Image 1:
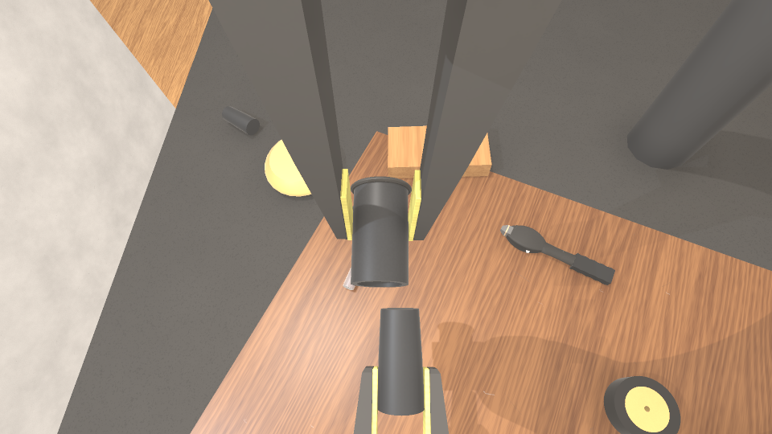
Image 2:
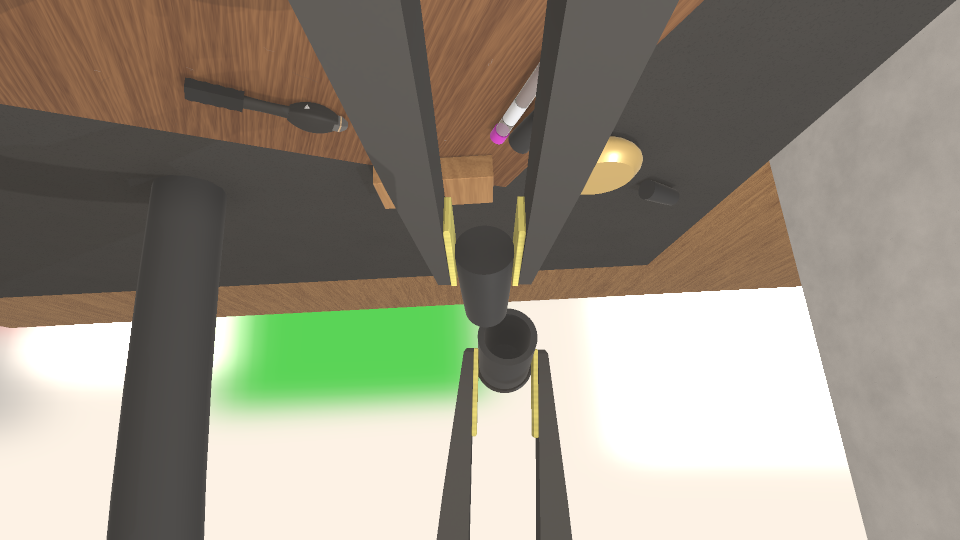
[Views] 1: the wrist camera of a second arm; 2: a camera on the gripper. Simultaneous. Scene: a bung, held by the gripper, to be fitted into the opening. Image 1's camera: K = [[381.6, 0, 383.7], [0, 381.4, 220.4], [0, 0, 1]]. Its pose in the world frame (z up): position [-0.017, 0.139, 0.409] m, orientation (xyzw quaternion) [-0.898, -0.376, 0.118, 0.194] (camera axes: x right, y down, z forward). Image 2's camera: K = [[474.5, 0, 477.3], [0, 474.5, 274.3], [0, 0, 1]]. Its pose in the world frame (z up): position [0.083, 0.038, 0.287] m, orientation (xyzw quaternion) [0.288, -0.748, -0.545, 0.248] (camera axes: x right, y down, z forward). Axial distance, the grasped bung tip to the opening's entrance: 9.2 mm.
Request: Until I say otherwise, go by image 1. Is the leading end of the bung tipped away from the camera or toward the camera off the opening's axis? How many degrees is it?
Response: 6 degrees toward

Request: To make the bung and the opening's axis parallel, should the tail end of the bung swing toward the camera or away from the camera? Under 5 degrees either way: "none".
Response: toward

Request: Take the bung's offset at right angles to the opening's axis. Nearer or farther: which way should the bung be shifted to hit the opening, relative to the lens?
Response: Nearer

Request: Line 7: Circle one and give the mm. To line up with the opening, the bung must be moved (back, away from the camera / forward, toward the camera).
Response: Forward, toward the camera, 8.1 mm
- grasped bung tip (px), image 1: [399, 308]
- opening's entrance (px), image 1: [379, 284]
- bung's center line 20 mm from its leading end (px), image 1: [400, 358]
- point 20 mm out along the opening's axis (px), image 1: [378, 335]
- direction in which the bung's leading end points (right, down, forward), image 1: [0.00, -0.99, 0.17]
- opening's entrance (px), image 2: [507, 336]
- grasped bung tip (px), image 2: [486, 308]
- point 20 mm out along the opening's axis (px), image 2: [509, 317]
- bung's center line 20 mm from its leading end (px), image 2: [485, 281]
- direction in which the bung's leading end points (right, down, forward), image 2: [0.03, 0.54, 0.84]
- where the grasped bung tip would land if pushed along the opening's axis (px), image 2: [486, 317]
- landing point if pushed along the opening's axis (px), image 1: [399, 286]

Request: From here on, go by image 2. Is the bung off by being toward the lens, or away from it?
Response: Away from the lens, 7.4 mm.

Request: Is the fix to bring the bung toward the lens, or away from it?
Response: Toward the lens, 7.4 mm.
